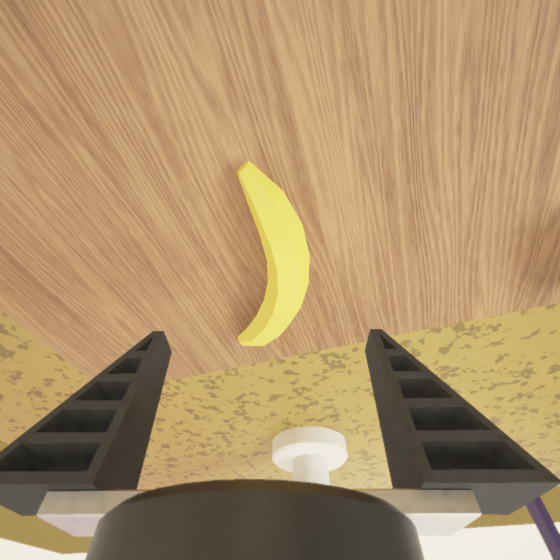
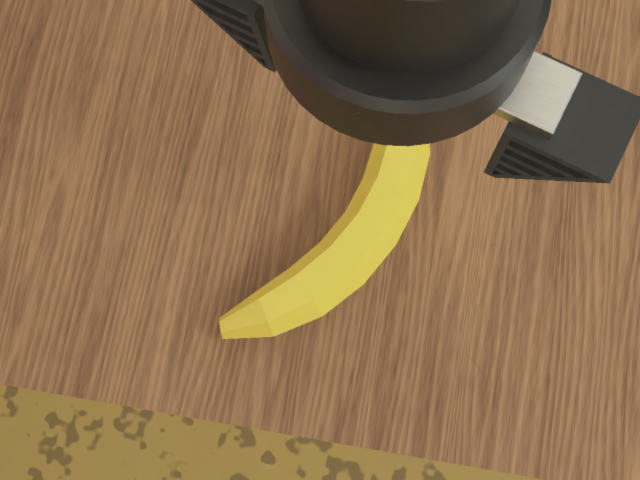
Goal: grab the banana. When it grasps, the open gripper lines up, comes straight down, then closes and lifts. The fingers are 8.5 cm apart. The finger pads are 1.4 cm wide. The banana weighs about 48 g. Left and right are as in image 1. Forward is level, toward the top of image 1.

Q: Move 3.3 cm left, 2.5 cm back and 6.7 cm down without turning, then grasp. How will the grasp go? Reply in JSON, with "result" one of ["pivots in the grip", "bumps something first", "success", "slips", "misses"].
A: {"result": "bumps something first"}

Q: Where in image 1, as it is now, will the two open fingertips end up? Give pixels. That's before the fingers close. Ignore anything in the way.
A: (154, 283) and (286, 281)

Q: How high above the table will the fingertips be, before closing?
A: 1.2 cm

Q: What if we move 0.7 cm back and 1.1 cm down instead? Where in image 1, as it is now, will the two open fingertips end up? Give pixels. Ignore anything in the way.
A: (178, 331) and (359, 329)

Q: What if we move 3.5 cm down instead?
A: (186, 287) and (353, 285)

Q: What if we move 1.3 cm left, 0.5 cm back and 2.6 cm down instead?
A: (159, 306) and (329, 304)

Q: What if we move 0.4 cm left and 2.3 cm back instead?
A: (171, 372) and (350, 370)

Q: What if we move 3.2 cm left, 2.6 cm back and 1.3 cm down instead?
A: (125, 352) and (290, 351)

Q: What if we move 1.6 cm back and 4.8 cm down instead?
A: (197, 294) and (344, 292)

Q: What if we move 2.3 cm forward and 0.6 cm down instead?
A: (158, 292) and (374, 289)

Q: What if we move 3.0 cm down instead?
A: (184, 294) and (354, 292)
